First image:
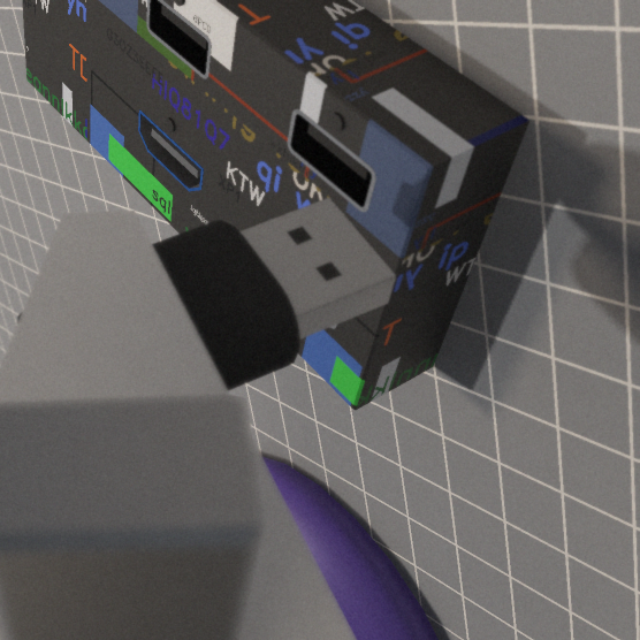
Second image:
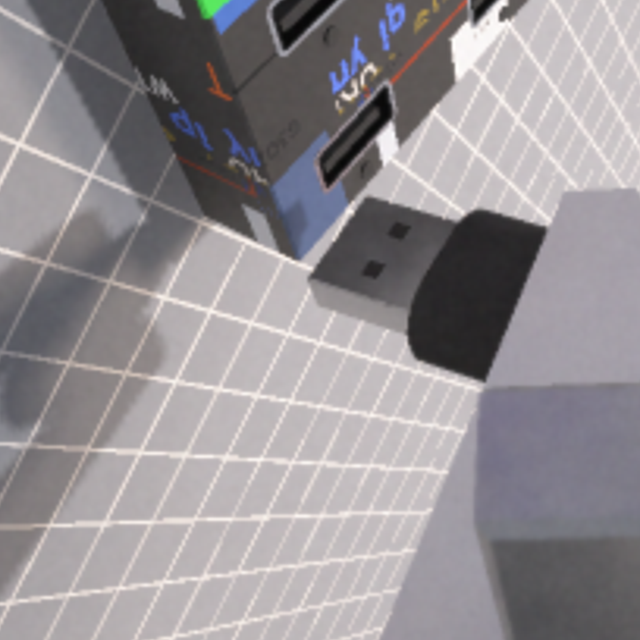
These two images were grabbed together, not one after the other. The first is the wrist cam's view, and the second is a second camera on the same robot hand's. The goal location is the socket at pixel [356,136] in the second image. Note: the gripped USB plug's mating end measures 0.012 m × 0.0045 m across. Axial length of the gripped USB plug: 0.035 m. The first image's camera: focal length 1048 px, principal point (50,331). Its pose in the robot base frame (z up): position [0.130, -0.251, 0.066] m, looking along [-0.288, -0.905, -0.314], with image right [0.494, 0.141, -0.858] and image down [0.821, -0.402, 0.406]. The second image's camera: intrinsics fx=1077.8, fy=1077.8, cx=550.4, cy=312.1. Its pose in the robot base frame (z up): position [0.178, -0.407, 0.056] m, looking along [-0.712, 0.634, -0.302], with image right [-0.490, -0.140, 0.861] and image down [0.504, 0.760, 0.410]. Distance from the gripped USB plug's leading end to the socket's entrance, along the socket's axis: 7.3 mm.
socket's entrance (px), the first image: (329,159)
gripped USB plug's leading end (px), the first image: (359,248)
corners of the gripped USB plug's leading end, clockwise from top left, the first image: (330,195), (398,275), (389,304), (323,225)
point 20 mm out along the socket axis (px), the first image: (183,227)
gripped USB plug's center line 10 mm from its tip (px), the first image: (273,282)
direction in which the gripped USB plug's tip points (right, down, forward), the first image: [0.91, -0.35, 0.20]
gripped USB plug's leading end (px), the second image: (341,249)
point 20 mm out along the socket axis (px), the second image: (513,206)
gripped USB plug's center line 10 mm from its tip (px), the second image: (428,276)
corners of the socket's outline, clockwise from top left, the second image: (386,82), (393,115), (326,190), (316,158)
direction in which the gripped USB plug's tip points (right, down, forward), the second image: [-0.92, -0.28, 0.28]
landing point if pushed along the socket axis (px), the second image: (284,221)
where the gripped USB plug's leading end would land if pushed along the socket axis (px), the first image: (413,222)

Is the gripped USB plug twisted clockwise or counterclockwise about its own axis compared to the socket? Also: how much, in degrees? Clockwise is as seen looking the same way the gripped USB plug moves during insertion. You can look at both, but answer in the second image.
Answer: clockwise, 2°

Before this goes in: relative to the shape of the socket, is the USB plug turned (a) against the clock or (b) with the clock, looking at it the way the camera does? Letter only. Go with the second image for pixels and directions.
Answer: b

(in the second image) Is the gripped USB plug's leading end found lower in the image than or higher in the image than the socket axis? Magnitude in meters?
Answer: lower, 0.0114 m

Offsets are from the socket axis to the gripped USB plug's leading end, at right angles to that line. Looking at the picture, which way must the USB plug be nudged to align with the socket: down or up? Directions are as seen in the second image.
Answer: Up

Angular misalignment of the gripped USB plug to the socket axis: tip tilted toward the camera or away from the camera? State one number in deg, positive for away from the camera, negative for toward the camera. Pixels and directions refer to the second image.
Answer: -1

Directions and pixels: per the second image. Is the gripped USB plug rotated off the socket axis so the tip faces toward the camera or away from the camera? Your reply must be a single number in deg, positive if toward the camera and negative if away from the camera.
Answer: 1

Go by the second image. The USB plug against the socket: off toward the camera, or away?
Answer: toward the camera

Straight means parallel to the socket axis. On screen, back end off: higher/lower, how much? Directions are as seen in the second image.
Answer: Higher, 8°

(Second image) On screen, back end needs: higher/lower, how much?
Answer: Lower, 8°

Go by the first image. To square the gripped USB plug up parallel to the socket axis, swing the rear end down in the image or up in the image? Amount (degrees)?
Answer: down, 4°

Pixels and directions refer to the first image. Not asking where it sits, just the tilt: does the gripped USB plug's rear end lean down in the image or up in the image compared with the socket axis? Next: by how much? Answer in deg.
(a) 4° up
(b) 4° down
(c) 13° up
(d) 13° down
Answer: a

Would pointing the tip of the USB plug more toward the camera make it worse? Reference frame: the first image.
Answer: Yes
